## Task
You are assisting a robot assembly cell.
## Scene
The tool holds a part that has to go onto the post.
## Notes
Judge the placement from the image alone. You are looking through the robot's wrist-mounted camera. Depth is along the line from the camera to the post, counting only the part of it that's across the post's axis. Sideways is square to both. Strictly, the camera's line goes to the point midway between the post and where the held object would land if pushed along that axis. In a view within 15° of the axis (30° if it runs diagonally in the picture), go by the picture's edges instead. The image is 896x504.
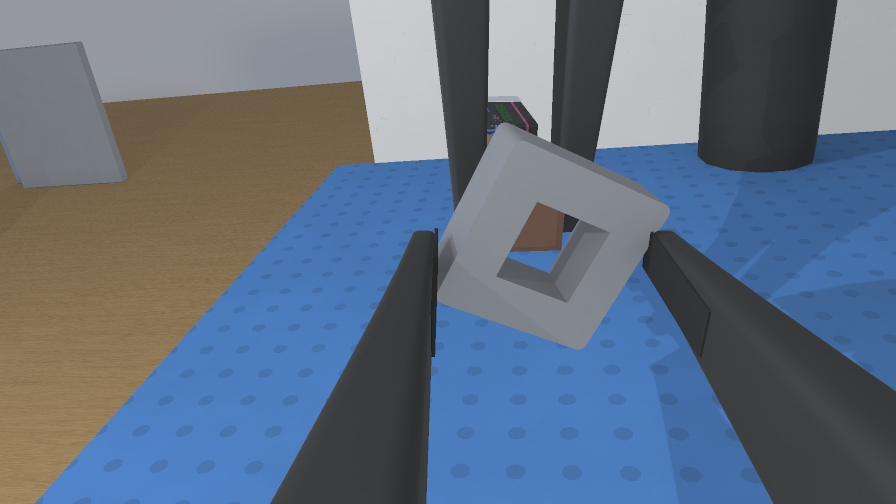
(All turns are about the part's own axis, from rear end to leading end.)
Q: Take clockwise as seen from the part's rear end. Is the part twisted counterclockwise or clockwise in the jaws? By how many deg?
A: clockwise, 26 degrees
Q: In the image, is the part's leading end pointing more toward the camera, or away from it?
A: away
